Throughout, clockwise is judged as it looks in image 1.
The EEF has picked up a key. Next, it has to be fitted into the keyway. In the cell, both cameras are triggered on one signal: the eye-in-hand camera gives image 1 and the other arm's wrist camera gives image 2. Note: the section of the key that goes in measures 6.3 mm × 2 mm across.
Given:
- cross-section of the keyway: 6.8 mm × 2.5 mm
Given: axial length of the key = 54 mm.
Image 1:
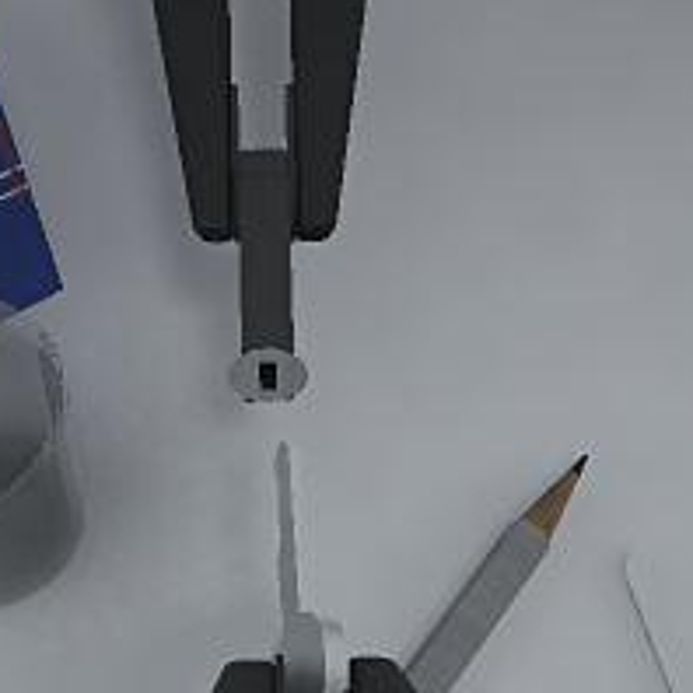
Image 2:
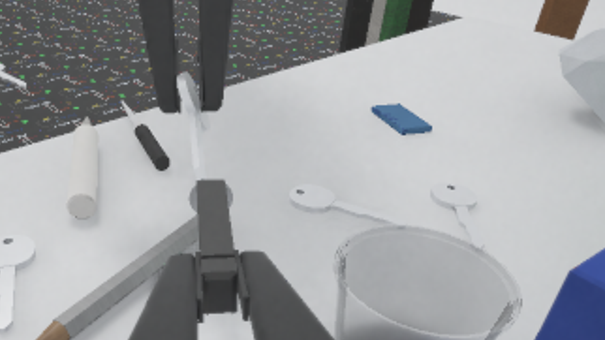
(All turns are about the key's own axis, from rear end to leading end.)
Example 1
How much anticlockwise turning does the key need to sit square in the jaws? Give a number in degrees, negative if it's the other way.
23
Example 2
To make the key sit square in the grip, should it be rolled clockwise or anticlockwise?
Anticlockwise
